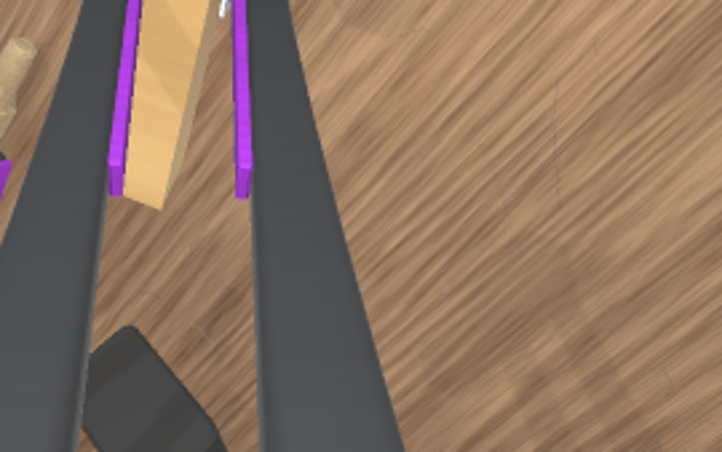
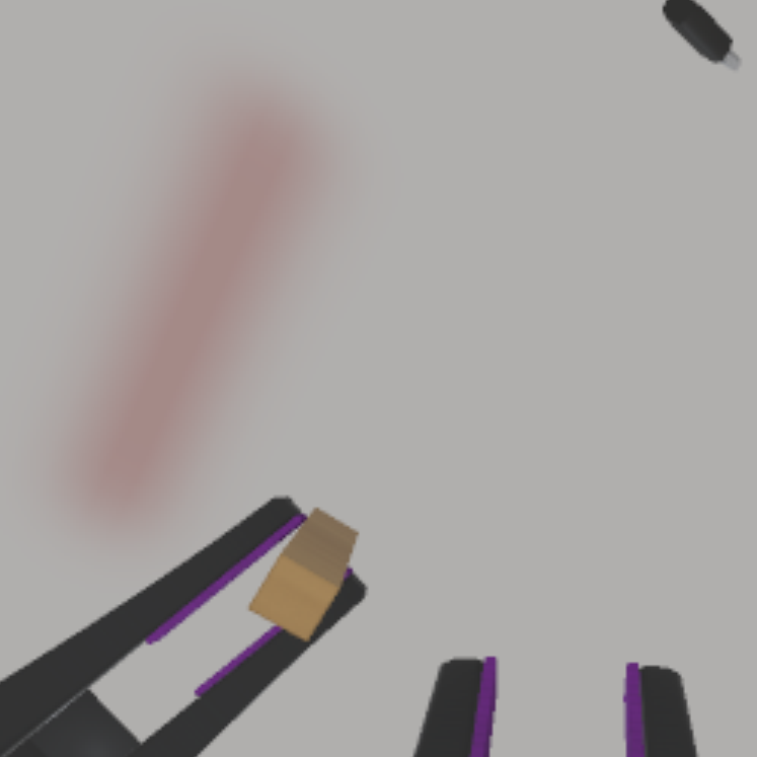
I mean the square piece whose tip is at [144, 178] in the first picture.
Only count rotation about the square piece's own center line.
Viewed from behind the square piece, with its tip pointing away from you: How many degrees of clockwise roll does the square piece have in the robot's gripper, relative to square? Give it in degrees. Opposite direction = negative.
+19
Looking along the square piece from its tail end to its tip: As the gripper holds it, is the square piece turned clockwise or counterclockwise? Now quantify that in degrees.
Clockwise, 19°
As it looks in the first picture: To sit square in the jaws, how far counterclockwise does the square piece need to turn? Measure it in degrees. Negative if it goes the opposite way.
+19
